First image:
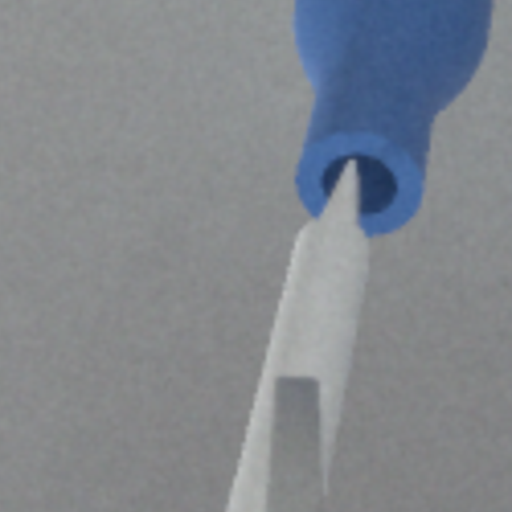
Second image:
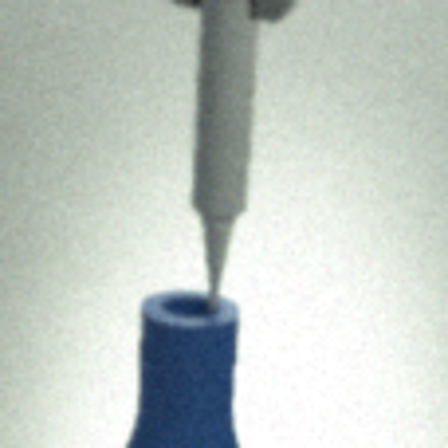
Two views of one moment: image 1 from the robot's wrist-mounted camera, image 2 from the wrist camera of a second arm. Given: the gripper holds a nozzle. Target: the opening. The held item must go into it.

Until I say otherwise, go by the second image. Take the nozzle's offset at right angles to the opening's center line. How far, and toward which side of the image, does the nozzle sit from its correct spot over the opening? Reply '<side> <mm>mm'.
right 3.4mm
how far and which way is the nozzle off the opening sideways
3.4 mm right
